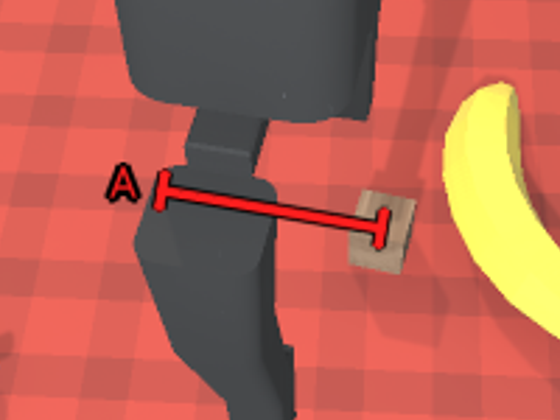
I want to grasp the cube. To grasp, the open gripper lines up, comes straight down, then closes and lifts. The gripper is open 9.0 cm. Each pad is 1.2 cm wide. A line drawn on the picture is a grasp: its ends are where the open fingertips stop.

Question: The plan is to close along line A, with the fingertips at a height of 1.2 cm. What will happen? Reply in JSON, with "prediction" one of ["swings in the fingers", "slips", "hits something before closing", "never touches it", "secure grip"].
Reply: {"prediction": "hits something before closing"}
